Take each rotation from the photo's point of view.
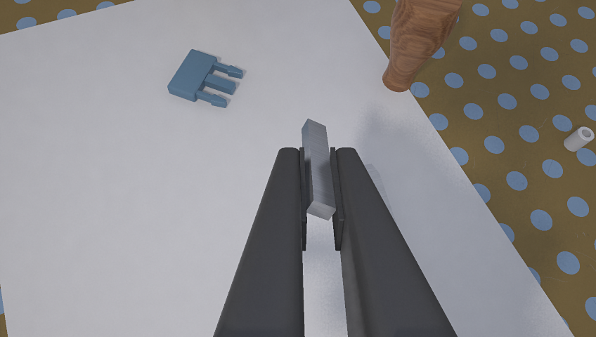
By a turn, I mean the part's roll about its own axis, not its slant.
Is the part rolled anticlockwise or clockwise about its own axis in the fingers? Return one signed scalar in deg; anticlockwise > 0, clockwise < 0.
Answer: -26.5

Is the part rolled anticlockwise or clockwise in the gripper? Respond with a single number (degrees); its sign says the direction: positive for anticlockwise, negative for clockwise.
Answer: -26.5
